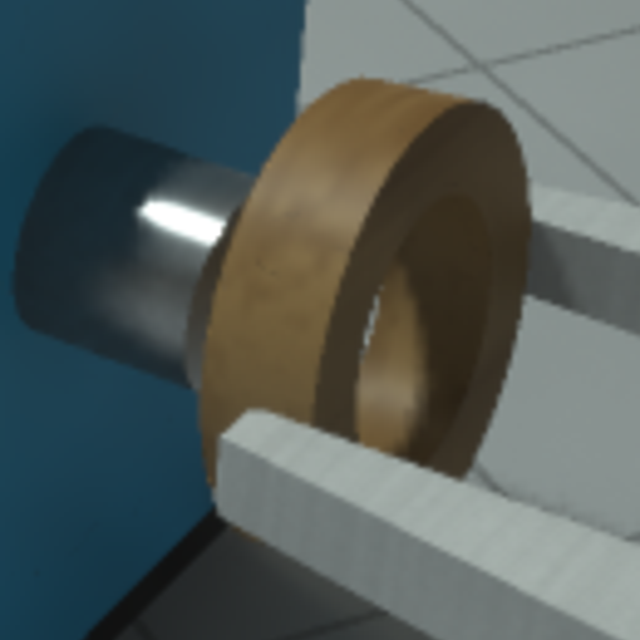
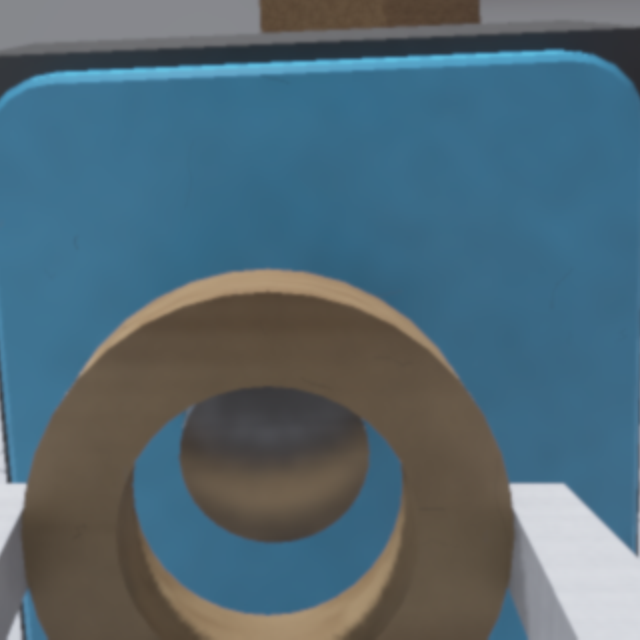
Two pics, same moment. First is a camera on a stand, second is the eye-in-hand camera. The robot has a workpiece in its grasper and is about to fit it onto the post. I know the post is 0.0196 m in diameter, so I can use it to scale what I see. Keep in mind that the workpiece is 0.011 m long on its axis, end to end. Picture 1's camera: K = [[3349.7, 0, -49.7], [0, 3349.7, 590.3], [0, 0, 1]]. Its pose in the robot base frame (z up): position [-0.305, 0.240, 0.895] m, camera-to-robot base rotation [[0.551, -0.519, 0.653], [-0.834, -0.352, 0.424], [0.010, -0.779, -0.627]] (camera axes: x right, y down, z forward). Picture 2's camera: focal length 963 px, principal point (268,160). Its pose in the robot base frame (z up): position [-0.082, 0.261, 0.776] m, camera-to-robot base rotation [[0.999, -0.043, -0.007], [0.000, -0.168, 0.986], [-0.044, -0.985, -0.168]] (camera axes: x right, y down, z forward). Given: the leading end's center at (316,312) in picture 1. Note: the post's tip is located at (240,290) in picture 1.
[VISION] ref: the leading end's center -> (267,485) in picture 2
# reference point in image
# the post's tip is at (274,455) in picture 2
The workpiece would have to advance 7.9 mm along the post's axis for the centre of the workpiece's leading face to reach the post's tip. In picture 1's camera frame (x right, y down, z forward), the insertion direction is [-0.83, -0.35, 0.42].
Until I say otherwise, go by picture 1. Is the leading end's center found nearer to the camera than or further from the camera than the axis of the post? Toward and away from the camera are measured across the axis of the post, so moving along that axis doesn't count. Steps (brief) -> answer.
Picture 1: leading end at (316,312), post at (240,290)
Picture 2: leading end at (267,485), post at (274,455)
Let g be the gap along the axis, d the offset away from picture 1's camera, and s the offset downward in picture 1
s ≈ -0.4 mm
In picture 1 it looks 6.9 mm out along the axis: 0.92 g + 0.38 d = 6.9
In picture 2 it looks -0.7 mm across the axis (right is positive): 0.82 d - 0.57 s = -0.7
Solving: g = 8.0 mm, d = -1.1 mm
Final answer: nearer
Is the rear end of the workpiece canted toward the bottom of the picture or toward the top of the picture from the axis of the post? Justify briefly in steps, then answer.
Leading end at (316,312)
10 mm back along its center line: (419,338)
If it were straight, that would be at (419,349)
The difference has a component of 10.4 px toward the top of the picture
At about 11.74 px/mm, that's 10.4 / 11.74 = 0.9 mm
Its rear end leans asin(0.9 / 10) = 5° that way, so its leading end points toward the bottom of the picture
Final answer: up
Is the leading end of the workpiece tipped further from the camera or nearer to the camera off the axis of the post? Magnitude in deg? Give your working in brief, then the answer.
If it were straight, the workpiece would be seen about 69° from end-on
It's seen about 66° from end-on
Its rear end leans 69 - 66 = 3° nearer to the camera, so its leading end points further from the camera
Final answer: 3° further
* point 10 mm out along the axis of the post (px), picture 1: (340,325)
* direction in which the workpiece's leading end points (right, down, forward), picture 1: [-0.83, -0.26, 0.48]
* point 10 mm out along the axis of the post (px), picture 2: (275,506)
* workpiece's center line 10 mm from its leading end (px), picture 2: (268,532)
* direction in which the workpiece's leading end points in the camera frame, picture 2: [0.00, -0.06, 1.00]
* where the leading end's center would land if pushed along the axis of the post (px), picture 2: (267,446)
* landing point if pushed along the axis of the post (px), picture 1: (237,283)
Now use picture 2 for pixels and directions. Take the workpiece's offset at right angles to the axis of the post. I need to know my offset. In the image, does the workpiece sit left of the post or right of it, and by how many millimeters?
Left of it, 0.7 mm
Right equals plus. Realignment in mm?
0.7 mm
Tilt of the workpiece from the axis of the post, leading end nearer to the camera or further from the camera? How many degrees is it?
6° further
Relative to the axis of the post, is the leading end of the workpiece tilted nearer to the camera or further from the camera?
further
